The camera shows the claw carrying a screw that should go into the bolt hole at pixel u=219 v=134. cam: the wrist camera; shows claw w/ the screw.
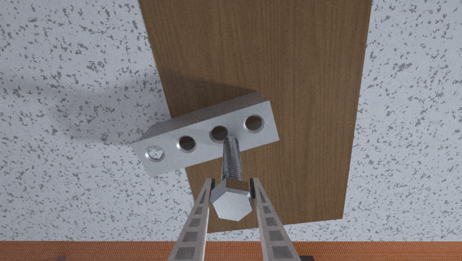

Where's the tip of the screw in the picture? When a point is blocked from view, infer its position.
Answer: [231, 142]
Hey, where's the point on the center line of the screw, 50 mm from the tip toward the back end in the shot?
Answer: [231, 172]
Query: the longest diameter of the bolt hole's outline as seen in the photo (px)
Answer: 17 px
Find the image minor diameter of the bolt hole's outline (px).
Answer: 15 px
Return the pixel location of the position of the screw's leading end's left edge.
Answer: [224, 142]
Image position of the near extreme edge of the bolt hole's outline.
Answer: [219, 126]
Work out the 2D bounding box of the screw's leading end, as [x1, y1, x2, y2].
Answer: [224, 136, 238, 149]
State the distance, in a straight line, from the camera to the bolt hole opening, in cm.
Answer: 19.9 cm
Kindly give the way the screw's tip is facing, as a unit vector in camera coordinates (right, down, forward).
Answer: [-0.01, -0.40, 0.91]
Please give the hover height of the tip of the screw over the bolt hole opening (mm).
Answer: 3 mm
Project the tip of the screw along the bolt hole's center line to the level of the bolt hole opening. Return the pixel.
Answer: [231, 141]
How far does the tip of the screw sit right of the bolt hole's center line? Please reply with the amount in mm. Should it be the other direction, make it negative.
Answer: 12
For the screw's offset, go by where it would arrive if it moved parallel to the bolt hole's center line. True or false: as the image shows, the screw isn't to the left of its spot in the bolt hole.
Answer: True
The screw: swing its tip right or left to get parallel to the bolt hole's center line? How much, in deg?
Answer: 0°
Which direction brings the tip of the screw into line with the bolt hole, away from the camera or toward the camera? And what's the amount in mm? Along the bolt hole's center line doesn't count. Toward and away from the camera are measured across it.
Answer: toward, 8 mm
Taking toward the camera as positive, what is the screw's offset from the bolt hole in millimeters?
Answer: -8 mm
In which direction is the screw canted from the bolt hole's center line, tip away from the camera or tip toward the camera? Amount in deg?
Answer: away, 1°
